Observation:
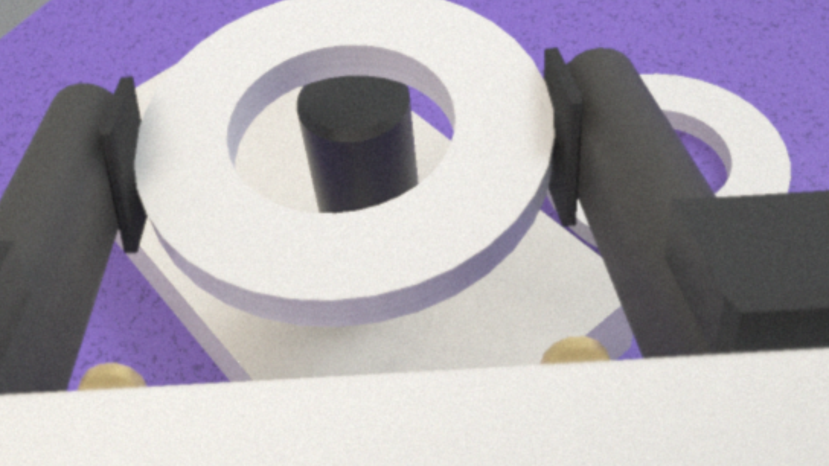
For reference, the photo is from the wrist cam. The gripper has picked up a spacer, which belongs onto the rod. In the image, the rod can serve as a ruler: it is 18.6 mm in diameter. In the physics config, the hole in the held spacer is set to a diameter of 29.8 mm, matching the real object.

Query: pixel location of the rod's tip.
[351, 94]
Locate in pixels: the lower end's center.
[345, 153]
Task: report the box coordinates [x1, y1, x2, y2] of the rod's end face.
[302, 60, 401, 130]
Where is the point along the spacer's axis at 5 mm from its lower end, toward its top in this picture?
[340, 127]
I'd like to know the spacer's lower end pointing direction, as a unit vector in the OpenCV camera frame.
[0.13, 0.67, 0.73]
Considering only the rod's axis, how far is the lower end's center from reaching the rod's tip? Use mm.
14.2 mm
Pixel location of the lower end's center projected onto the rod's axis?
[341, 28]
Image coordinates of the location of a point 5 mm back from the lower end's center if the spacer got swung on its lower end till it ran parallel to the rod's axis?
[340, 127]
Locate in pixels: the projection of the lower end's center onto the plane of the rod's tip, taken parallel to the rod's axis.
[356, 218]
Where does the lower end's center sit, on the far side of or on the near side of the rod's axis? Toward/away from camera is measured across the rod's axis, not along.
Near side
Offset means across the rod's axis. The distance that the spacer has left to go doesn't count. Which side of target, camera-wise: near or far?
Near.
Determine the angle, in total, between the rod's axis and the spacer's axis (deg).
0
